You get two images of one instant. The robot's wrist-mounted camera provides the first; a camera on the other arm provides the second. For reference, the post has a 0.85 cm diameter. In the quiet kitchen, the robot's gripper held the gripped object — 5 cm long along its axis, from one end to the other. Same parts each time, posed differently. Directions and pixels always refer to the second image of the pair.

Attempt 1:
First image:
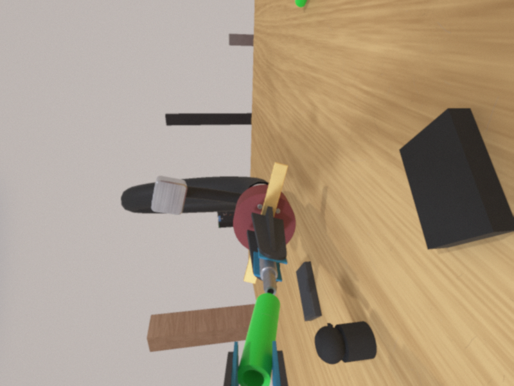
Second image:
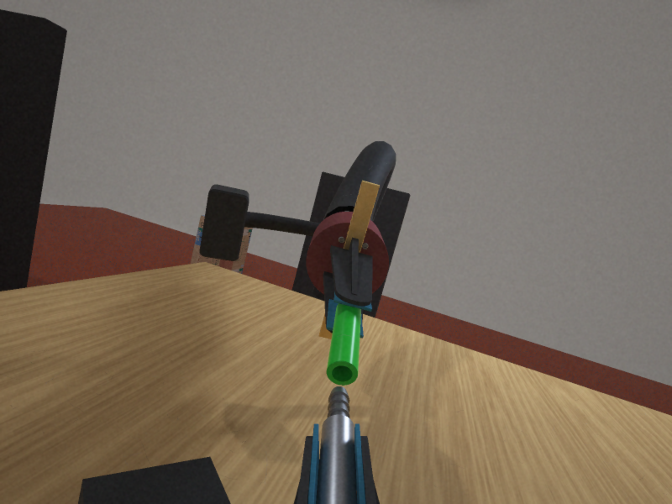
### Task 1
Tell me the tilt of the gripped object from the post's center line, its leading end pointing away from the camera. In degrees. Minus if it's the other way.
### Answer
9.0
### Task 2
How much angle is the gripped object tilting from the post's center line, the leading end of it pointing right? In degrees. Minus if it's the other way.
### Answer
-3.6
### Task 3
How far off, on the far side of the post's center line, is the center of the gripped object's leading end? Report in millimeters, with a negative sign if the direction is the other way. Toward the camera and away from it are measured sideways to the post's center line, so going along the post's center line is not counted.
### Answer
-2
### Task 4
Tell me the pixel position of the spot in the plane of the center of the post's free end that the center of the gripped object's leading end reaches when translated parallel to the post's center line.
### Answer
[341, 389]
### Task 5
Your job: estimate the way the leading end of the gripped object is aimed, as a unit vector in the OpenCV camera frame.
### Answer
[-0.09, 0.43, -0.90]
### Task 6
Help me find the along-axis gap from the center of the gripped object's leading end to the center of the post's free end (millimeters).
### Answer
11

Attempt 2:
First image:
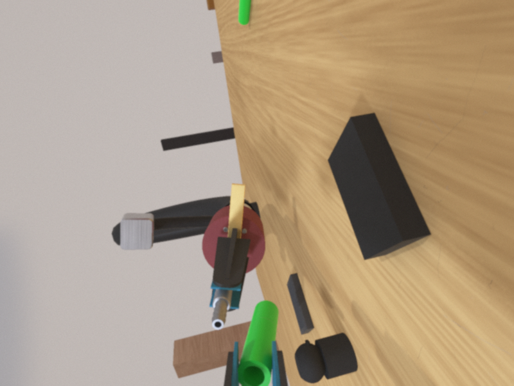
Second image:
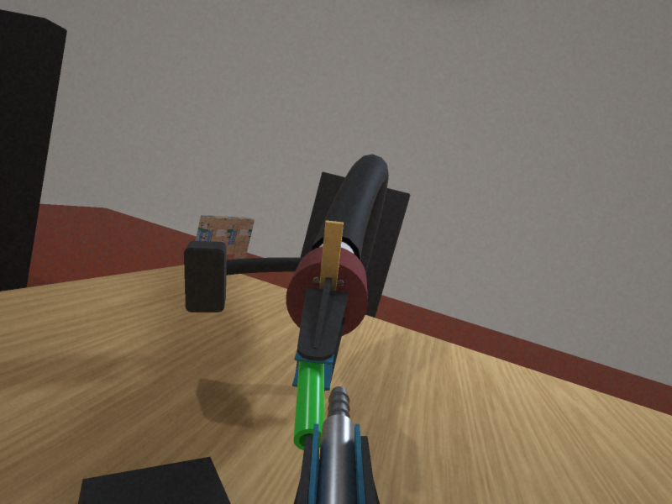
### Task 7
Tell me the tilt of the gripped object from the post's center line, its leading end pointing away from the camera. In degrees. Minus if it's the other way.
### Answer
8.7
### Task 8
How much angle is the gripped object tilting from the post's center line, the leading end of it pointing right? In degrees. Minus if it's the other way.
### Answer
4.0
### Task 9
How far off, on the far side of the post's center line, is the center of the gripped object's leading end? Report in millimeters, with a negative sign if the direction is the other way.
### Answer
28
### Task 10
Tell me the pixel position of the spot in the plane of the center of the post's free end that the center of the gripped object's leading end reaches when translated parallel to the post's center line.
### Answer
[308, 447]
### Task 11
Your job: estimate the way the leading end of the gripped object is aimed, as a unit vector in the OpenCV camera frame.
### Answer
[0.04, 0.43, -0.90]
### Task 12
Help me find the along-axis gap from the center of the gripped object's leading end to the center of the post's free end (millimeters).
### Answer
4

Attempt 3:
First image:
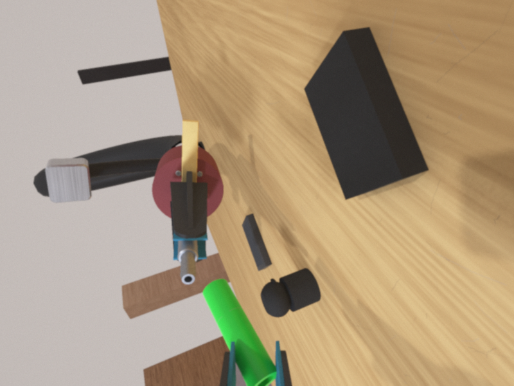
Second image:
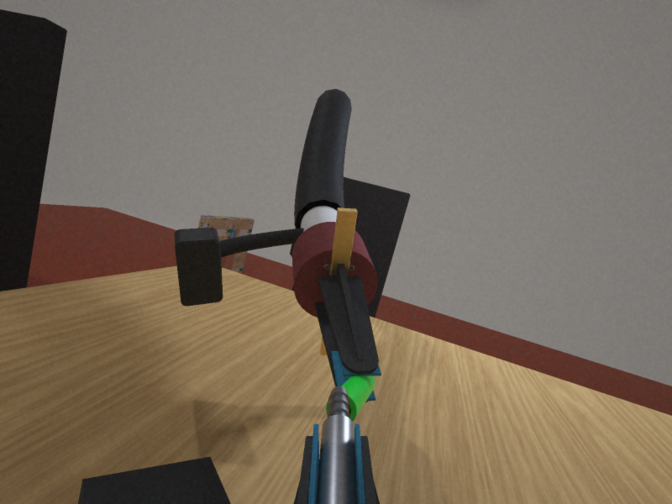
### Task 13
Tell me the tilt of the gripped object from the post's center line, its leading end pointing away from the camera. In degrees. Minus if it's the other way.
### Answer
-20.4
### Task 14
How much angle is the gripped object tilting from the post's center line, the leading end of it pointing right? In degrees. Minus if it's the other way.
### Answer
-14.0
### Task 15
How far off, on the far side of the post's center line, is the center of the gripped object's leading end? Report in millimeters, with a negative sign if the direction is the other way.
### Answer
13
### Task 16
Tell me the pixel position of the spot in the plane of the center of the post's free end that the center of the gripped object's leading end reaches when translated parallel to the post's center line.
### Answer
[340, 421]
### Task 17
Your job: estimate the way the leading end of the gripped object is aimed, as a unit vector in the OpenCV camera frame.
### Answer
[-0.26, -0.07, -0.96]
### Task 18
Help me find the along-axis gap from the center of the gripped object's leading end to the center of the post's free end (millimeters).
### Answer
7

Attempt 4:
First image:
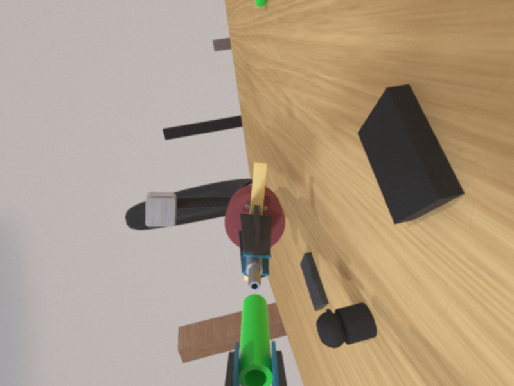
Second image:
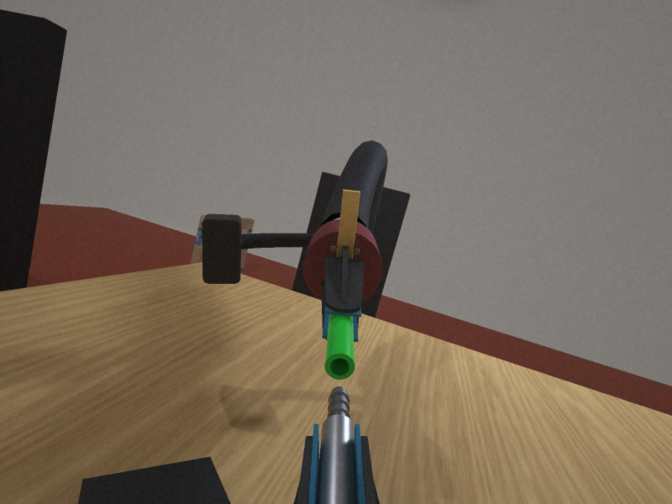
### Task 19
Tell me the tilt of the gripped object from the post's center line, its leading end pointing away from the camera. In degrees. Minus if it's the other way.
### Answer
0.0
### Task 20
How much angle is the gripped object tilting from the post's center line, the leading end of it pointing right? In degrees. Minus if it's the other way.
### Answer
0.0
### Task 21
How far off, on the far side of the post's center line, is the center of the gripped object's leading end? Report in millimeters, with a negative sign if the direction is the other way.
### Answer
0
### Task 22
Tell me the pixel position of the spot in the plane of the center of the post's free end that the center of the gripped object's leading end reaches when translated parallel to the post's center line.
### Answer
[339, 393]
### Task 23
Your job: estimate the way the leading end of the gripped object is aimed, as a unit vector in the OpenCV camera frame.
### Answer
[-0.02, 0.28, -0.96]
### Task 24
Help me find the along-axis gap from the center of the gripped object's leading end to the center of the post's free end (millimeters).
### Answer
19

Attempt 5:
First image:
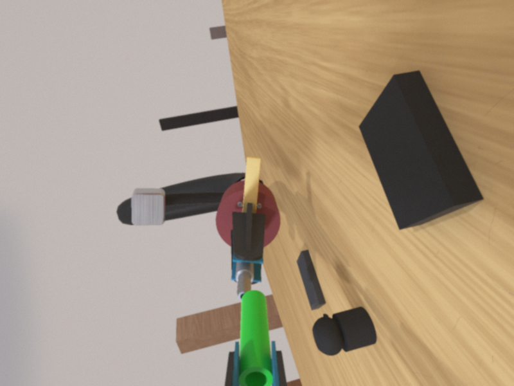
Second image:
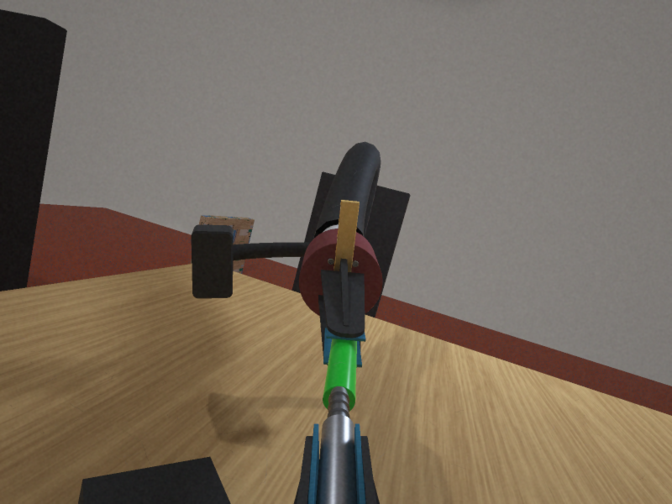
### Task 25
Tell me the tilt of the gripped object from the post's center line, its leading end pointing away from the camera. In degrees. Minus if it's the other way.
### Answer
-0.6
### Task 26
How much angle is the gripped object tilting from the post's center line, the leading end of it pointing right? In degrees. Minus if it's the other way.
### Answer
-2.5
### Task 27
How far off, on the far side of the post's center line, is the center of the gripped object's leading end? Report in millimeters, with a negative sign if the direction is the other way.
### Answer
6
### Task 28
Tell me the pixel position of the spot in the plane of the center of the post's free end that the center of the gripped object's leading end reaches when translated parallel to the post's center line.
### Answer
[338, 405]
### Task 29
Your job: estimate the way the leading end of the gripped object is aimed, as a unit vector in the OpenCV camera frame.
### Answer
[-0.06, 0.27, -0.96]
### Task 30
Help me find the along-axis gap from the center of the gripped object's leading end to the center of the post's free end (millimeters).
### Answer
3

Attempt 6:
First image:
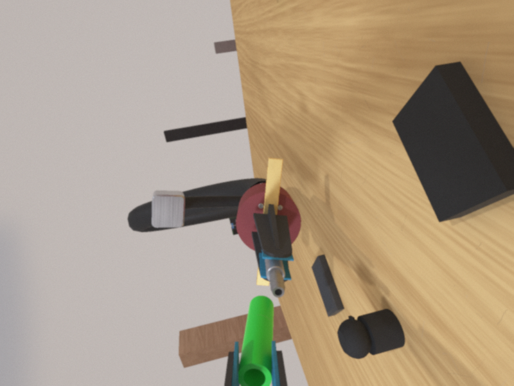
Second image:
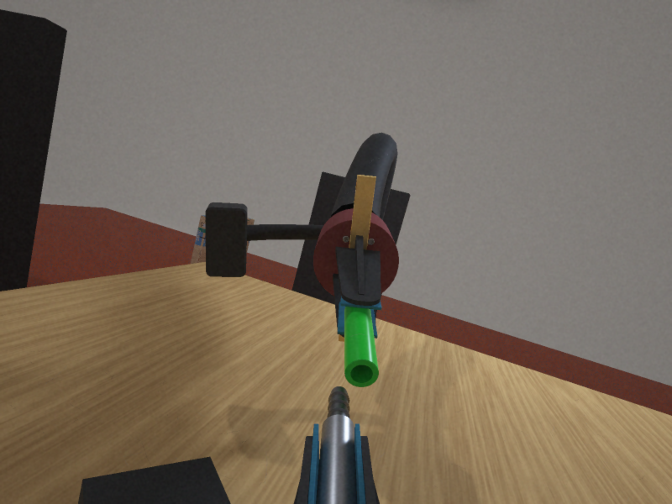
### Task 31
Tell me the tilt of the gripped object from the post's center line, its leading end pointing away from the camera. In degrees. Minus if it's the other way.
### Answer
5.1
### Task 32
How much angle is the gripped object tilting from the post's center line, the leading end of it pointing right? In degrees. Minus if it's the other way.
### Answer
0.2
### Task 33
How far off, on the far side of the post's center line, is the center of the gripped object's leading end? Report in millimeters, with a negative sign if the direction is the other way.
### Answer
-8
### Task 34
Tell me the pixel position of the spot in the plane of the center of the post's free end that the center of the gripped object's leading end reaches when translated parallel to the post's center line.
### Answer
[361, 375]
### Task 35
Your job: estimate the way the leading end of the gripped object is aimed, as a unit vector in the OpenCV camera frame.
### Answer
[-0.02, 0.37, -0.93]
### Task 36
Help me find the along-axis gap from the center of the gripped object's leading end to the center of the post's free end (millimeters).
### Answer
1
